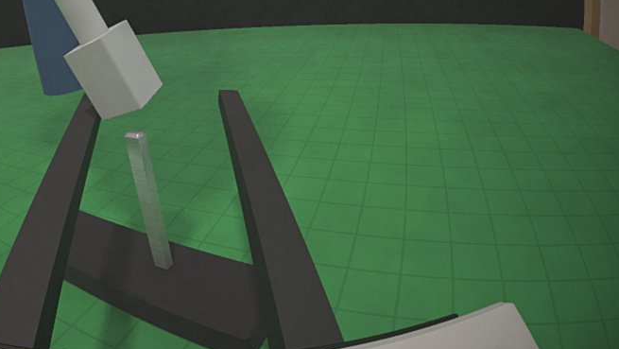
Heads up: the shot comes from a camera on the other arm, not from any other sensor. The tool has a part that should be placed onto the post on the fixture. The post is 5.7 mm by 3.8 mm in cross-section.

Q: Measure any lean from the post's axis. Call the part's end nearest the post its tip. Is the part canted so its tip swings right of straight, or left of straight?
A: Right
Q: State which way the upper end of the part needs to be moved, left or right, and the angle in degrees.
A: Right, 19 degrees
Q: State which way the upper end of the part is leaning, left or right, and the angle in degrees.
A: Left, 19 degrees
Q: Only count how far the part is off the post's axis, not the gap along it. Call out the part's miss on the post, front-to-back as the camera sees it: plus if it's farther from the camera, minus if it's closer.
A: +4 mm
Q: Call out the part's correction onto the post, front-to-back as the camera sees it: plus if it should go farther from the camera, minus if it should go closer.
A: -4 mm
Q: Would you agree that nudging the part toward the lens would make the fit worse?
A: No
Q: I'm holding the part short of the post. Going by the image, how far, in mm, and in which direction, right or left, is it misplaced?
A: 1 mm, right
